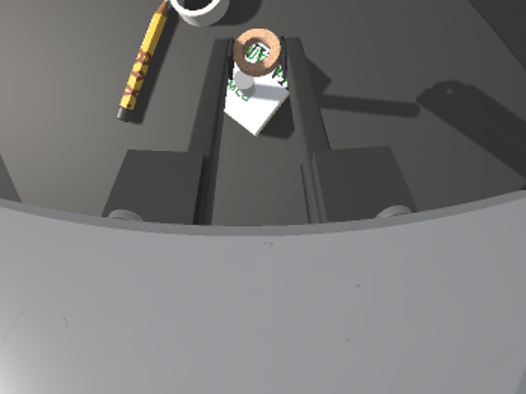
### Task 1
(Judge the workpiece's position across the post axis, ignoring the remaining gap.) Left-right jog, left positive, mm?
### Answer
5.8 mm

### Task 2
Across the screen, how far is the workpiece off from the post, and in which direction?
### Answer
5.8 mm to the right

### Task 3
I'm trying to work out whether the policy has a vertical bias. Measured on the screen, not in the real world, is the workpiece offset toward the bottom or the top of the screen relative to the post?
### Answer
Top
